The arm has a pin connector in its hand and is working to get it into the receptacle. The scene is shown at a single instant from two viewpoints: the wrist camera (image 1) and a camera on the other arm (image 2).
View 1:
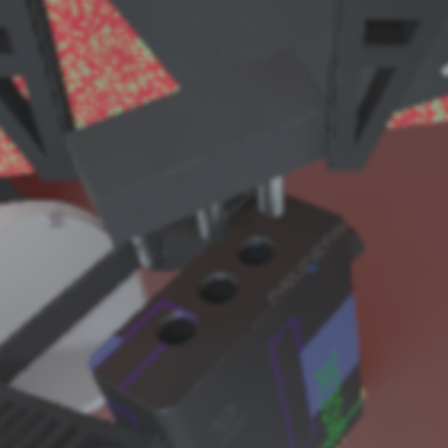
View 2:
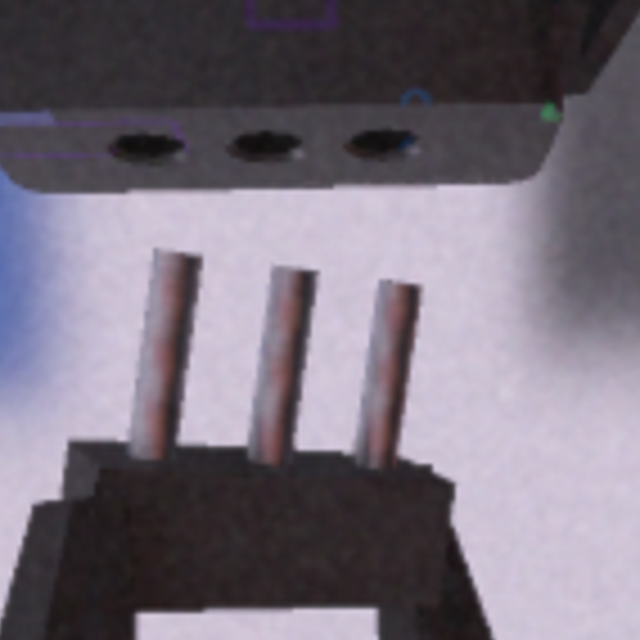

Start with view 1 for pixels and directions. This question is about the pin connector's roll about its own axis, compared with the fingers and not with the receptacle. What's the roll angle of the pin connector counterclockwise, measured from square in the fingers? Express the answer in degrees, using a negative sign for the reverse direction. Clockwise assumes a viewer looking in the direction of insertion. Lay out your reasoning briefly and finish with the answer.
Across its leading end, its midline runs from [142, 262] to [282, 201]
Square in the fingers, that would run from [136, 234] to [290, 228]
So it's rolled about 24° counterclockwise
=> +24
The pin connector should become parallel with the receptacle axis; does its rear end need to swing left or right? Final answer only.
Left
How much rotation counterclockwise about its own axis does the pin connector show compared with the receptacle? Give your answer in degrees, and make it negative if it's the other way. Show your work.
Across its leading end, its midline runs from [142, 262] to [282, 201]
Matched to the receptacle, that would run from [164, 286] to [260, 179]
So it's rolled about 26° clockwise
=> -26
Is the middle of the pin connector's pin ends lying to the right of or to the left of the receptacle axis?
Right
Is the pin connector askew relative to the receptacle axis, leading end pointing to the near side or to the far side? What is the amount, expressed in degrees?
Far side, 20°
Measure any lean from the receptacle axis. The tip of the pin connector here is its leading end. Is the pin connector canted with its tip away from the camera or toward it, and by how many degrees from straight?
Tip away from the camera, 20°
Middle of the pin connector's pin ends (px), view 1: [214, 231]
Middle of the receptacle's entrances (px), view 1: [218, 288]
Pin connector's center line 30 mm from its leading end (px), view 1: [200, 131]
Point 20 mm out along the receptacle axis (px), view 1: [196, 210]
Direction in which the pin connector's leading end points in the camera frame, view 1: [-0.05, 0.39, 0.92]
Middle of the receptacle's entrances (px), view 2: [267, 148]
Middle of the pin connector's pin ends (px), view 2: [295, 267]
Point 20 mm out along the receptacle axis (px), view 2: [270, 337]
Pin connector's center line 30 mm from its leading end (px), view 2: [254, 561]
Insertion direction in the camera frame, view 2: [-0.04, -0.97, 0.24]
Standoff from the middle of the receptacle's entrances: 12.9 mm
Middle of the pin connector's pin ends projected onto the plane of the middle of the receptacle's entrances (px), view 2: [293, 147]
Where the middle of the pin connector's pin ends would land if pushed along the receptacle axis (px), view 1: [226, 279]
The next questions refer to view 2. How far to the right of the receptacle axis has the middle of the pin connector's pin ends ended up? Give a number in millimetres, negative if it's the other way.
+2.6
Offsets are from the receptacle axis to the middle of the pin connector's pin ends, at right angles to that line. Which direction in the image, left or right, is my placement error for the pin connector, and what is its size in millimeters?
Right, 2.6 mm
